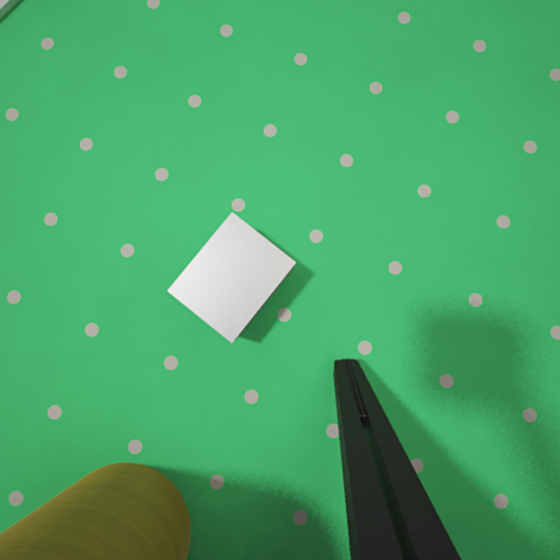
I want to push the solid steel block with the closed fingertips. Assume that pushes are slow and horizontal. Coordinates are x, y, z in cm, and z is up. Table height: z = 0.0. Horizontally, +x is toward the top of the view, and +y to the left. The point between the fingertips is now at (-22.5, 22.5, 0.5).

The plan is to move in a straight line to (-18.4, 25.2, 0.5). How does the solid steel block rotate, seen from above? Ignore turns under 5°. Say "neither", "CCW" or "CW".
CCW

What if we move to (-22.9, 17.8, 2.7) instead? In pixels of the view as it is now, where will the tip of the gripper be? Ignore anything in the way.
(511, 391)

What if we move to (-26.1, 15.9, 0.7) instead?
(526, 465)
